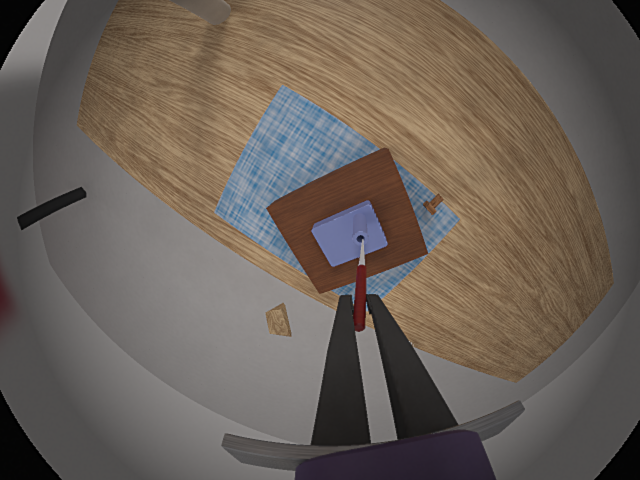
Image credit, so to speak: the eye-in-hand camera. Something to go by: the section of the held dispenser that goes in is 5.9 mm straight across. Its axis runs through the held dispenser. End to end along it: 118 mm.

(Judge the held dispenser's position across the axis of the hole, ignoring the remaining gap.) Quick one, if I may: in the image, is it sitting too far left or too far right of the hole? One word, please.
right
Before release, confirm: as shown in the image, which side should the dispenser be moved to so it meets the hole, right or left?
Left
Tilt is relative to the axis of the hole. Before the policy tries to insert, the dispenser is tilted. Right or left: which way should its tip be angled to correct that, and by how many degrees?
Left, 3 degrees
